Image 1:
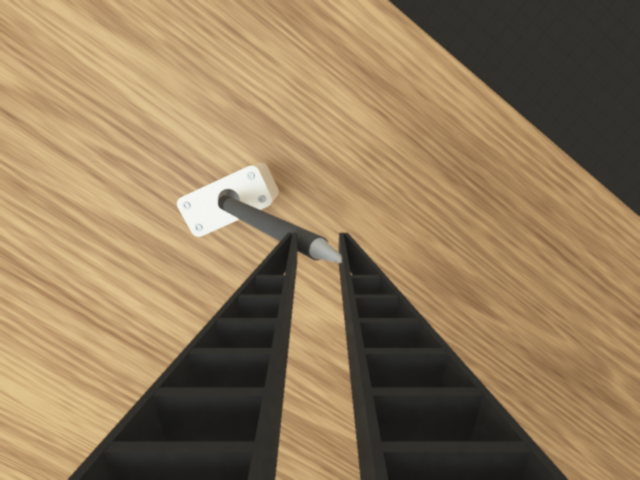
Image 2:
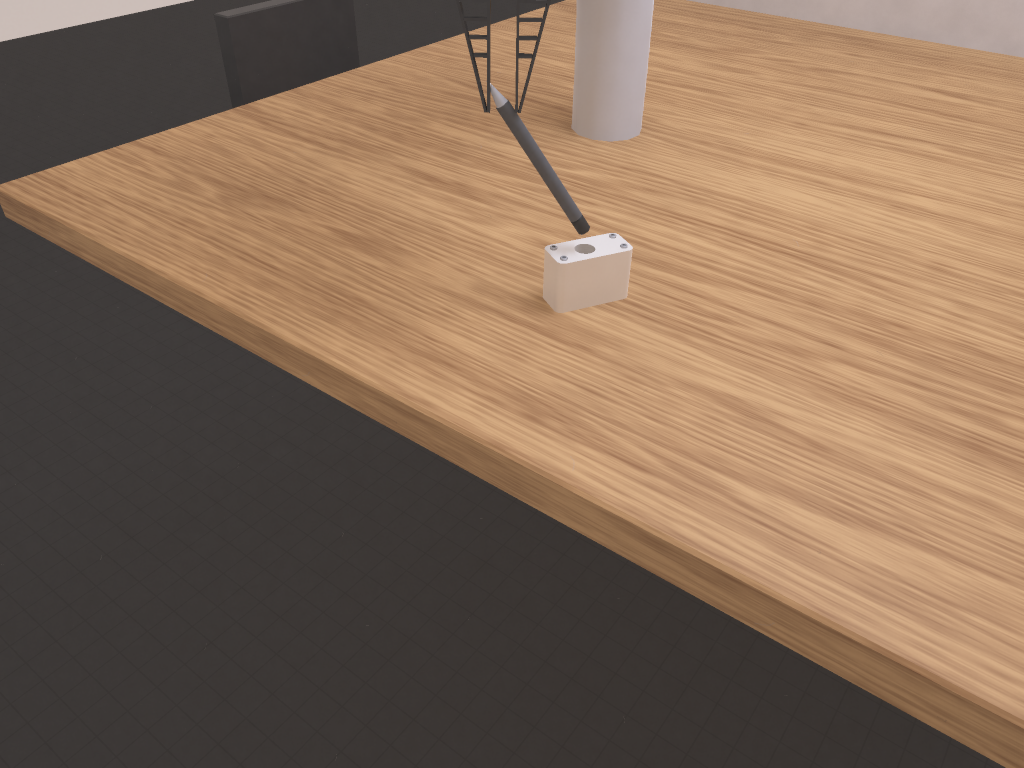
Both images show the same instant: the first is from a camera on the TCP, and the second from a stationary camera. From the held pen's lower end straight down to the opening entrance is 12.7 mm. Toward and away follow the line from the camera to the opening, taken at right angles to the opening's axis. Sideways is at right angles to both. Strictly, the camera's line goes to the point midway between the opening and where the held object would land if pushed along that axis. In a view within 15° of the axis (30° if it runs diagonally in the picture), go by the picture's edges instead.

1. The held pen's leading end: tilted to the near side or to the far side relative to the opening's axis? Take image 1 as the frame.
far side
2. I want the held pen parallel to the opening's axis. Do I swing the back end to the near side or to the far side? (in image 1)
far side
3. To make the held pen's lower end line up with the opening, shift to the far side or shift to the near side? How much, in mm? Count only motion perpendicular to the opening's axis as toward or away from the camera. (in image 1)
0.9 mm to the far side
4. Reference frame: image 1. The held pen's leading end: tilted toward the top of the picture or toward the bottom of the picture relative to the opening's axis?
up
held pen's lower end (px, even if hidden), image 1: [224, 202]
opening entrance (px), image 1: [228, 199]
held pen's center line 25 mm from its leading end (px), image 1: [240, 210]
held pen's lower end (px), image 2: [585, 231]
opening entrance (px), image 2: [584, 248]
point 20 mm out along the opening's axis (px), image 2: [586, 220]
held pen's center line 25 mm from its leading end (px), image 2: [564, 200]
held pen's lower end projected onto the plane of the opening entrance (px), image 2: [583, 249]
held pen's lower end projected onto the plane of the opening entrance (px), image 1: [229, 199]
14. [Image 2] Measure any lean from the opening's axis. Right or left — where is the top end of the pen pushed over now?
It is pushed over to the left.
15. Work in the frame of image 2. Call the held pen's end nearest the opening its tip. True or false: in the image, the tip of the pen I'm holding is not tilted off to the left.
True
